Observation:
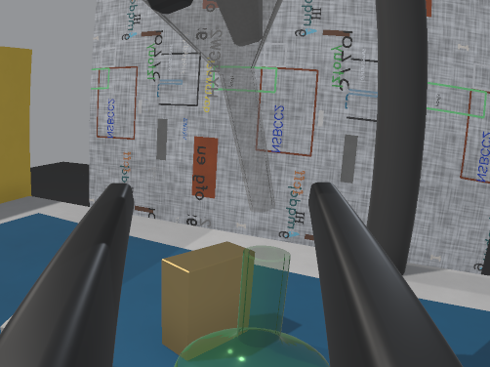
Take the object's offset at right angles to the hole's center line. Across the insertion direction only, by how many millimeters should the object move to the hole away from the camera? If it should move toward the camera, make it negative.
-1.6 mm

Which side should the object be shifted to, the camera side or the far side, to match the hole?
The camera side, 1.6 mm.

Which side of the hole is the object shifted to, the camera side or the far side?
The far side, 1.6 mm.

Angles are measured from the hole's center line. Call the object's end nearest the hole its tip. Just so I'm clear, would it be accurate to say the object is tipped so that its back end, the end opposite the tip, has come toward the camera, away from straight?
Yes

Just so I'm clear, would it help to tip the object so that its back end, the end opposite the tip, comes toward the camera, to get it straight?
No

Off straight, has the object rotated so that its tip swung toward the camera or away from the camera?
Away from the camera

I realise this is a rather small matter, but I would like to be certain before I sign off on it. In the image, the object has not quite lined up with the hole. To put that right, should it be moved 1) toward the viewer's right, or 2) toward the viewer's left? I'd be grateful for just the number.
1

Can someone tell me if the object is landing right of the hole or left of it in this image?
It's landing left of it.

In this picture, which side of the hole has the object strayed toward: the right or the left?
It has strayed toward the left.

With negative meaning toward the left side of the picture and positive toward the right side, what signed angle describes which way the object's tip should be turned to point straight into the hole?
-14°

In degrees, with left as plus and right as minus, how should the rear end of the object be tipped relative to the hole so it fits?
-14°

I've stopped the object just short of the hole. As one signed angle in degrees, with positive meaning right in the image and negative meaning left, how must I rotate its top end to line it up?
14°
